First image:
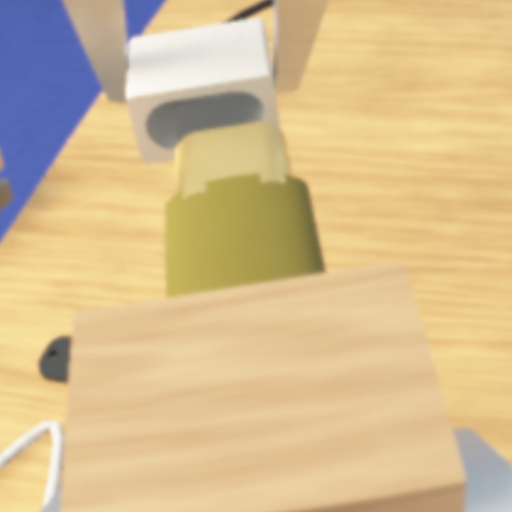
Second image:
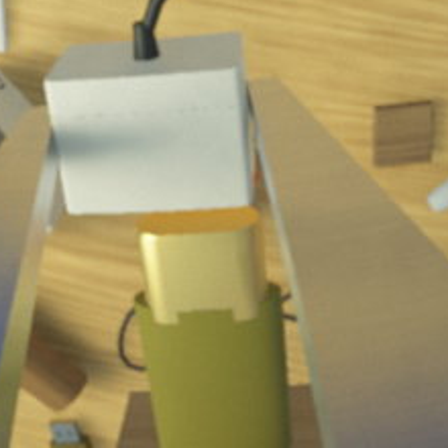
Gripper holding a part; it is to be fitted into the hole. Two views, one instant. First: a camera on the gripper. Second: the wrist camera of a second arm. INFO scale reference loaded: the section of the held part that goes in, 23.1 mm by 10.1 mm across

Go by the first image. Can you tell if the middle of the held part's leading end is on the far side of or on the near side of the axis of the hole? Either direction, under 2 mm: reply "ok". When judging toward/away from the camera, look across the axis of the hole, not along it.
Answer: ok

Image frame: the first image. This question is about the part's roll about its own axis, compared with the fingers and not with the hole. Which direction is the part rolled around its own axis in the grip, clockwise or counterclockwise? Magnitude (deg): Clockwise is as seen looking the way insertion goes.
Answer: 0 degrees

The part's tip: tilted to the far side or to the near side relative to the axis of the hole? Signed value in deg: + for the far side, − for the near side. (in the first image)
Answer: 1

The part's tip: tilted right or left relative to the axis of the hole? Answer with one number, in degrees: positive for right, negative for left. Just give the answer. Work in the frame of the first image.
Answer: -1

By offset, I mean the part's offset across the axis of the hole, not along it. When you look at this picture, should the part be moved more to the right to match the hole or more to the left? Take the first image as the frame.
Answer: left

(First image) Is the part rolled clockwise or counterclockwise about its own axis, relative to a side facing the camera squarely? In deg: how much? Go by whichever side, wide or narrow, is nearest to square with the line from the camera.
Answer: Counterclockwise, 4 degrees
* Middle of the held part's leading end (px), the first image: [230, 145]
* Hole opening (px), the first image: [205, 121]
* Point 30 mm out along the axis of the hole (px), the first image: [210, 212]
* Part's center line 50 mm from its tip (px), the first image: [249, 320]
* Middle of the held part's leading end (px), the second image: [196, 220]
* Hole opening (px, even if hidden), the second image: [164, 184]
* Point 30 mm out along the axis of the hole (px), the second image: [181, 314]
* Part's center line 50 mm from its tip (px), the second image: [221, 411]
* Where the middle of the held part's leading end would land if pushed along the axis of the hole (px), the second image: [192, 179]
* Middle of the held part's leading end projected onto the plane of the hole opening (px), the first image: [228, 121]
